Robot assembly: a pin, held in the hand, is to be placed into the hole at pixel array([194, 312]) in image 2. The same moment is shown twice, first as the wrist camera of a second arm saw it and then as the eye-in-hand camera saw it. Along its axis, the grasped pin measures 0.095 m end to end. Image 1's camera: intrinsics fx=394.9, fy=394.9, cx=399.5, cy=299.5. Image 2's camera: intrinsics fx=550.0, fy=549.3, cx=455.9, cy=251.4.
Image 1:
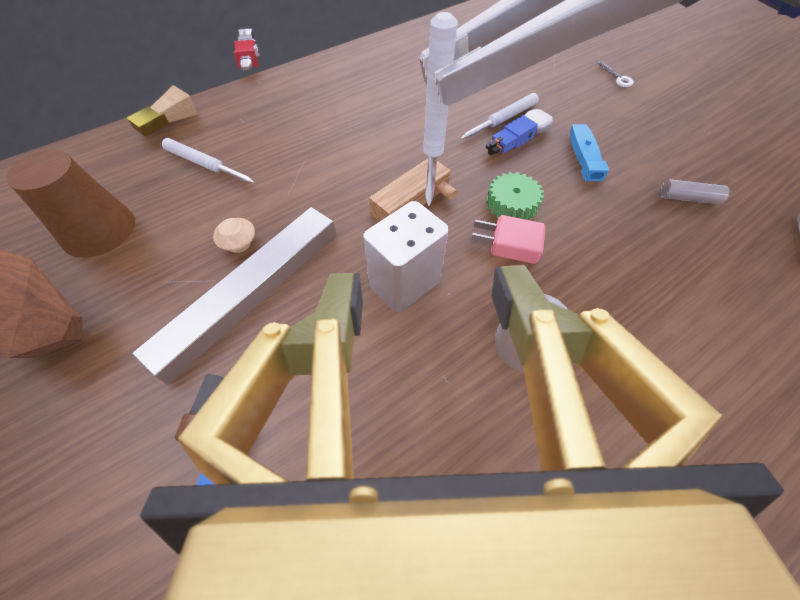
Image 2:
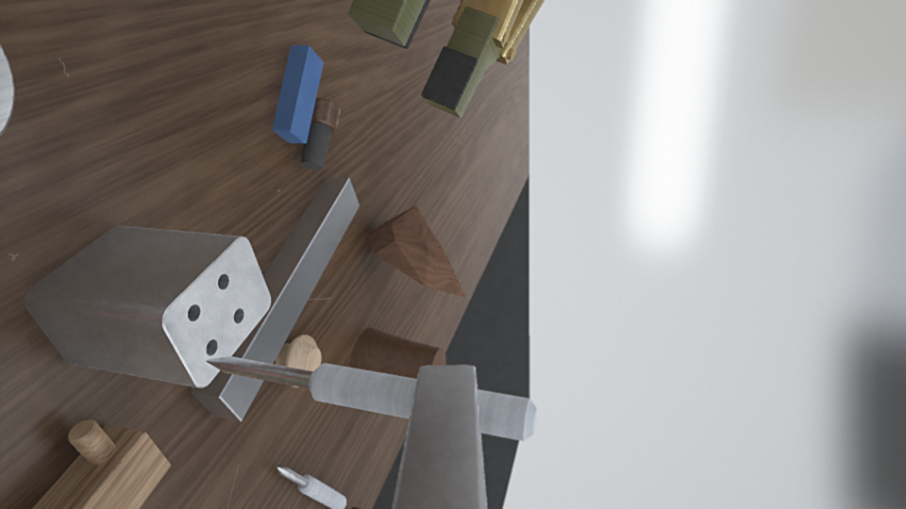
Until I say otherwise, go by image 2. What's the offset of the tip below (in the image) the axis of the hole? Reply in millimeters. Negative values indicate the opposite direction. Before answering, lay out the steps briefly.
Tip at [206, 360], hole at [194, 312]
Gap along the axis ≈ 6.4 mm
Pushed straight in, it lands at [188, 357]
Its miss has a component of 45.3 px toward the bottom of the picture
Scale that way ≈ 3.51 px/mm
Offset = 45.3 / 3.51 = 12.9 mm
Answer: 12.9
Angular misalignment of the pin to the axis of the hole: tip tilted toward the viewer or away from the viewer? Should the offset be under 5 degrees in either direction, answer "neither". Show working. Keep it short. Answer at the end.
If it were straight, the pin would be seen about 51° from end-on
It's seen about 52° from end-on
Its rear end leans 52 - 51 = 1° away from the viewer, so its tip points toward the viewer
Answer: neither
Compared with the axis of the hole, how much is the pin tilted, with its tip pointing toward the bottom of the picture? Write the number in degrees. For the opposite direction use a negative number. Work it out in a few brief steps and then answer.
Tip at [206, 360]
50 mm back along its center line: [364, 389]
If it were straight, that would be at [364, 387]
The difference has a component of 2.7 px toward the bottom of the picture
At about 3.91 px/mm, that's 2.7 / 3.91 = 0.7 mm
Its rear end leans asin(0.7 / 50) = 1° that way, so its tip points toward the top of the picture
Answer: -1
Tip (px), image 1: [428, 205]
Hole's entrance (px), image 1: [429, 230]
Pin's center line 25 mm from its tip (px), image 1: [431, 170]
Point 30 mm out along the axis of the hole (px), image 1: [433, 190]
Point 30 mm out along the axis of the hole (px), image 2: [282, 325]
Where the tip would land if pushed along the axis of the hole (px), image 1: [428, 213]
